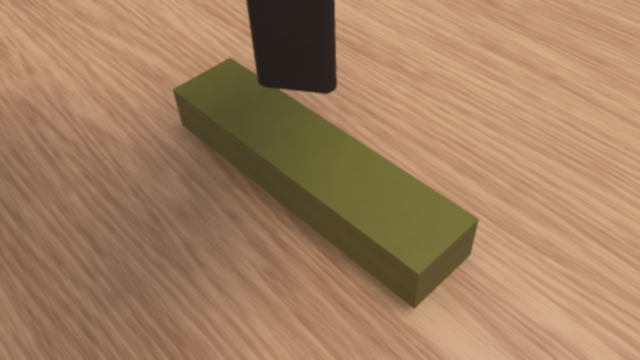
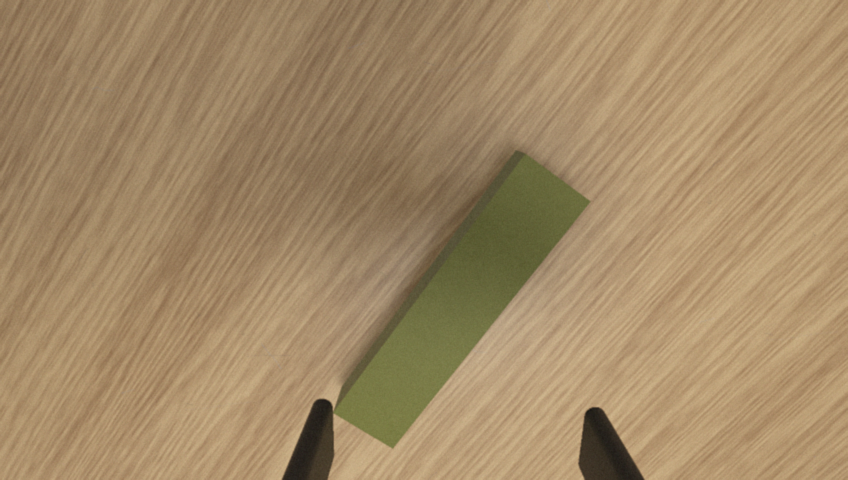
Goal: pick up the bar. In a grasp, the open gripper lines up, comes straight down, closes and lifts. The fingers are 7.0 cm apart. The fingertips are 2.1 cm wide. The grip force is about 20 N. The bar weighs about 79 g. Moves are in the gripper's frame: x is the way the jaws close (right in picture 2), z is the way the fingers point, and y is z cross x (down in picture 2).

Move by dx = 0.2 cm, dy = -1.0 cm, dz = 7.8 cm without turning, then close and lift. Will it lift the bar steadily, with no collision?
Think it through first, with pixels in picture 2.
Open fingertips: (373, 295) and (530, 300)
Their height above the table: 0.3 cm
Way in: clear.
The fingers overlap it by 1.7 cm from their tips.
Width at the pads: 4.8 cm
Once gripped, the pads press on it about 5° from head-on.
Weight: about 79 g
Center of mass: (452, 304), 0.1 cm horizontally from the middle of where it's gripped
The pads can hold that.
Answer: Yes.
